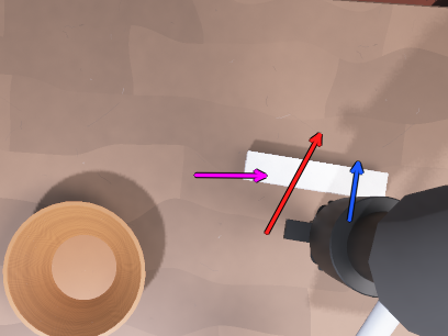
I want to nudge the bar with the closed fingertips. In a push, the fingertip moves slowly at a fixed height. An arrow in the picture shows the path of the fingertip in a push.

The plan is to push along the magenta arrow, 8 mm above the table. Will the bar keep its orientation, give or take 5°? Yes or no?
Yes
